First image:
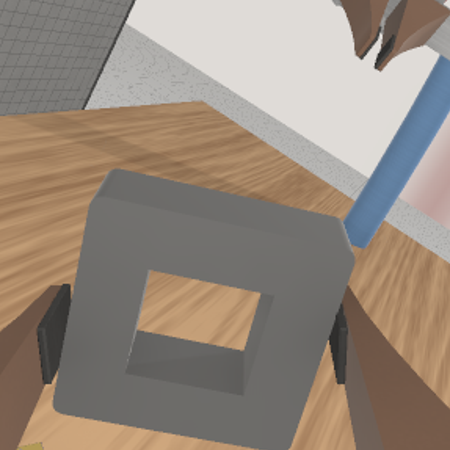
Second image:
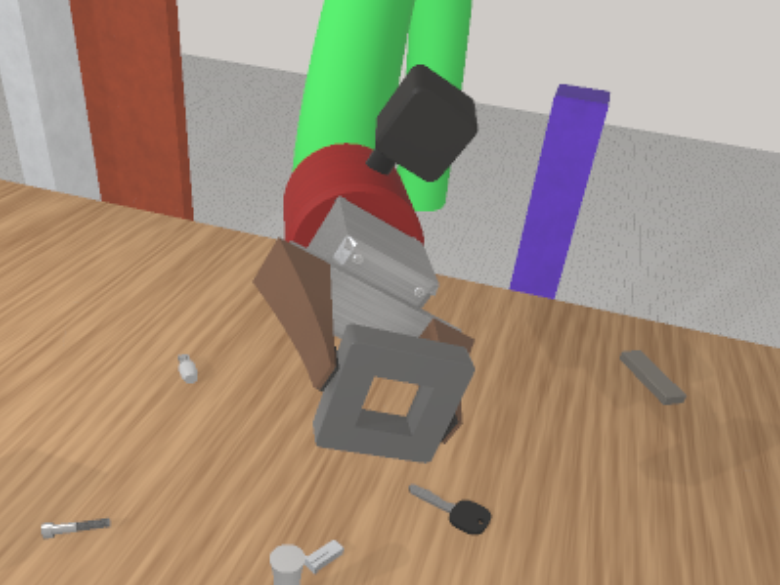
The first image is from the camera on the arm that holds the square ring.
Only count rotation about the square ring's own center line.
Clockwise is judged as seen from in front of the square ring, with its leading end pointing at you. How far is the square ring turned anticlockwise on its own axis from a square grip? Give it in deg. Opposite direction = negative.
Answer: 14
